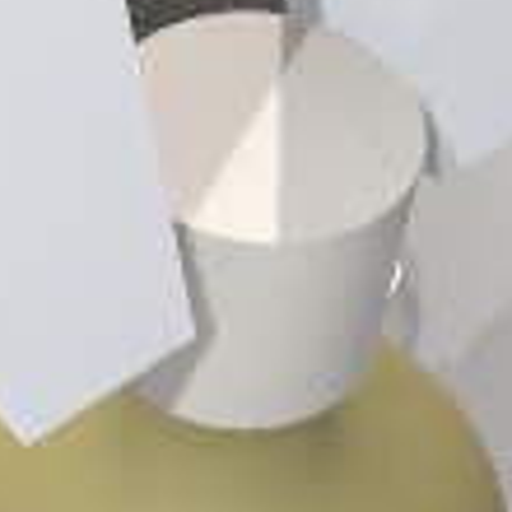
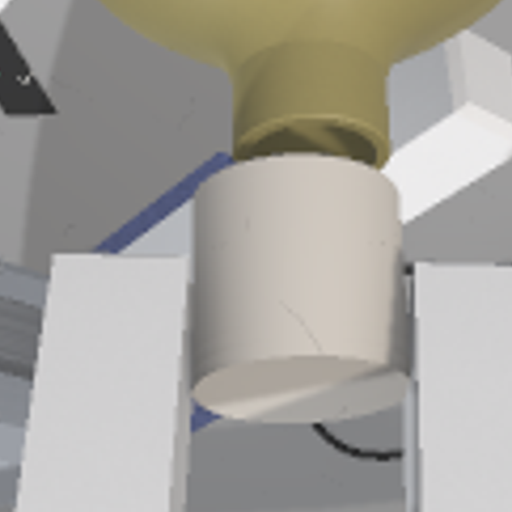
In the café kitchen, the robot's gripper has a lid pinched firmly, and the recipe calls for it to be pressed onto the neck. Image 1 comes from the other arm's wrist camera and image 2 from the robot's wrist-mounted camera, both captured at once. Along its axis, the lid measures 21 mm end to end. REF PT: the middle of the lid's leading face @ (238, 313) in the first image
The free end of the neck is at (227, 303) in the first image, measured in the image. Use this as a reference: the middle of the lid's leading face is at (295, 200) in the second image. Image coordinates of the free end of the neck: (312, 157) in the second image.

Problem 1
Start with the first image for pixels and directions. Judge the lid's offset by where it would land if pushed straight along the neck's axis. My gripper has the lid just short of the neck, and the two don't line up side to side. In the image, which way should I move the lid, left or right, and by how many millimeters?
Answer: Left, 1 mm

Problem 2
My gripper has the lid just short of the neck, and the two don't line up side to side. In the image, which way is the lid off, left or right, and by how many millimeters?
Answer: Right, 1 mm

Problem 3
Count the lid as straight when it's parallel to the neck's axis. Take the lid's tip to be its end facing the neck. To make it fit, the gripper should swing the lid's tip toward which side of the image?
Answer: Right

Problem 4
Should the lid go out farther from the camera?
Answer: Yes

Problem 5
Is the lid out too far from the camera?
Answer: No
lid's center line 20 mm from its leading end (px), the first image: (261, 131)
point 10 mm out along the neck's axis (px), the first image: (232, 218)
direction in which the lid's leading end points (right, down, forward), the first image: [-0.08, 0.48, 0.87]
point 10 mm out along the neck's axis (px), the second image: (315, 243)
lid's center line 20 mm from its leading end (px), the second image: (301, 380)
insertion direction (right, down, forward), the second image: [-0.04, -0.93, 0.37]
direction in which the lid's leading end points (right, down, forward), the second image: [-0.05, -0.94, 0.33]
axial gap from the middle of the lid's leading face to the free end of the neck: 3 mm
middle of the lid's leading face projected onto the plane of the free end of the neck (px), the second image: (294, 173)
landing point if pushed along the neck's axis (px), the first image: (236, 339)

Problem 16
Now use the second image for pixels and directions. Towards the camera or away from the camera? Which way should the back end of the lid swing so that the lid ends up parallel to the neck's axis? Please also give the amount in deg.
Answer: towards, 3°

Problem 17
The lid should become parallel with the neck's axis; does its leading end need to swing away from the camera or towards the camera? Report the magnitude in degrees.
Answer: away, 3°
